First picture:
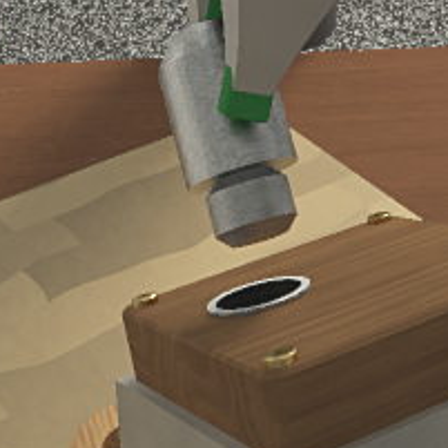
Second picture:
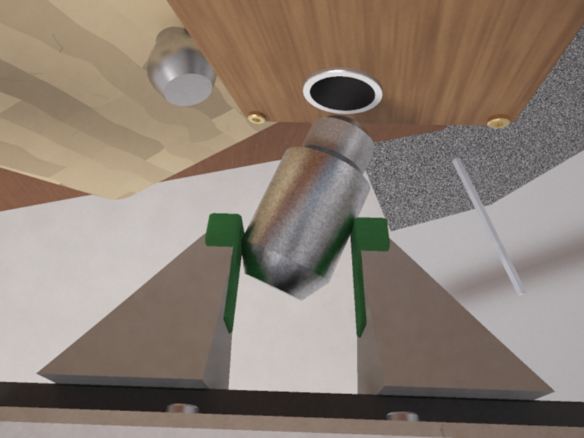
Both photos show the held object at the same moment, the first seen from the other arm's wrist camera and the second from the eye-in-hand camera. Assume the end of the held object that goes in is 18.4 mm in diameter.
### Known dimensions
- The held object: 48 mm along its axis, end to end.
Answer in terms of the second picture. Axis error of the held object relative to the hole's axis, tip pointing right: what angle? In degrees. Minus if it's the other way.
18
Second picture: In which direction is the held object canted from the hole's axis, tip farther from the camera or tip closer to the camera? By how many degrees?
farther, 2 degrees
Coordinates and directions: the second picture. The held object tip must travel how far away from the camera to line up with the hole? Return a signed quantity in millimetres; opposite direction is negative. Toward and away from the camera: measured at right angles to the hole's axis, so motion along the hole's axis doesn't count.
2.4
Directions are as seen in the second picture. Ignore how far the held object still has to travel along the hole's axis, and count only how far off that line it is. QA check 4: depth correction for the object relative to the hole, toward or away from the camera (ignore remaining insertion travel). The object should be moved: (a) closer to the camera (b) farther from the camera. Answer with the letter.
b
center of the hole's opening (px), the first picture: (258, 294)
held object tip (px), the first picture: (260, 239)
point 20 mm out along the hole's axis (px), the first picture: (238, 202)
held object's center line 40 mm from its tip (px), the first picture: (213, 63)
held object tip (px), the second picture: (347, 129)
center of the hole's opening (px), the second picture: (342, 94)
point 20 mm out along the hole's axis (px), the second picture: (334, 159)
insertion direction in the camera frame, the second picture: [0.13, -0.97, 0.21]
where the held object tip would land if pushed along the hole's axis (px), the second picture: (351, 90)
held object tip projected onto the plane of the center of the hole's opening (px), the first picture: (272, 292)
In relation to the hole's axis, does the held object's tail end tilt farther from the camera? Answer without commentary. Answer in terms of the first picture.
yes
